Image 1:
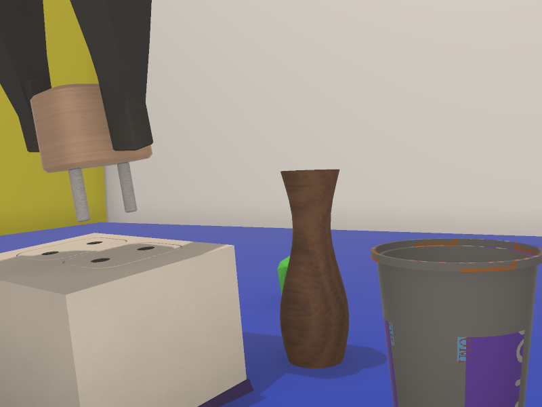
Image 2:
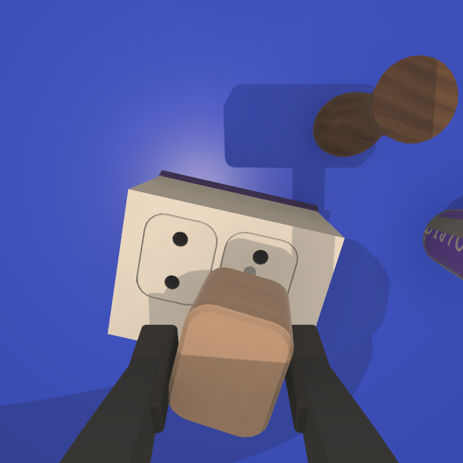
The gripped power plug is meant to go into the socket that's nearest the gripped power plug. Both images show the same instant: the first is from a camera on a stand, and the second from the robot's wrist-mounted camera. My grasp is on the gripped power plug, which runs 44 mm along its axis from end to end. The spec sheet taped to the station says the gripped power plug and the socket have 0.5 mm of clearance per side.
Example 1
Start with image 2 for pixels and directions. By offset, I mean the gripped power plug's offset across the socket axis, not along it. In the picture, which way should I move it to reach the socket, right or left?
right
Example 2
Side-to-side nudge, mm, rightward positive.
5 mm
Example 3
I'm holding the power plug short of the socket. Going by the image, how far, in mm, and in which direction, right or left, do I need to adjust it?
5 mm, right
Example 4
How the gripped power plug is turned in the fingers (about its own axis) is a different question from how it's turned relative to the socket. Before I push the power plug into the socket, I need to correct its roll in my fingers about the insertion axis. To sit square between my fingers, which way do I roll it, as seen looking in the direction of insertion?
Counterclockwise
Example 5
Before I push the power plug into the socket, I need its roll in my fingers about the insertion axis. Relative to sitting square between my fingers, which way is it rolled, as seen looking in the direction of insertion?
Clockwise
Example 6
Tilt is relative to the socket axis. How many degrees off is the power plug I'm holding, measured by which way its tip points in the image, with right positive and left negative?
5°
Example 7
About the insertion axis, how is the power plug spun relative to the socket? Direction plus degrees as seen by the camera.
CW 2°
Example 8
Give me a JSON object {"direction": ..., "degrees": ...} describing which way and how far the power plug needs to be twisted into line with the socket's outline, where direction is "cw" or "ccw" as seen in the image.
{"direction": "ccw", "degrees": 2}
